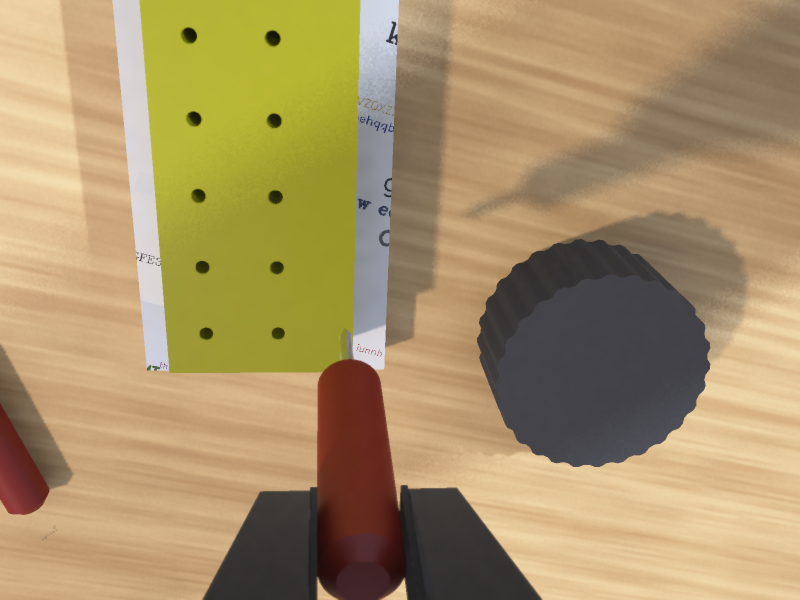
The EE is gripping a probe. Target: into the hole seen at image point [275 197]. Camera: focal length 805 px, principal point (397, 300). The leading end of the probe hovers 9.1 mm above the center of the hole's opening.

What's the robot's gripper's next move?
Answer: Shift the probe 13 mm left and 21 mm to the near side. Then guide it straight in.
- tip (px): (345, 329)
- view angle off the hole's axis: 17°
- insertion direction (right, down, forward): [-0.09, -0.40, 0.91]
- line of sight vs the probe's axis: 26°
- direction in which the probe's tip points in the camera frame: [-0.09, -0.40, 0.91]
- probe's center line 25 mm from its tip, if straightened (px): (350, 402)
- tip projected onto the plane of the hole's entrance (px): (343, 307)
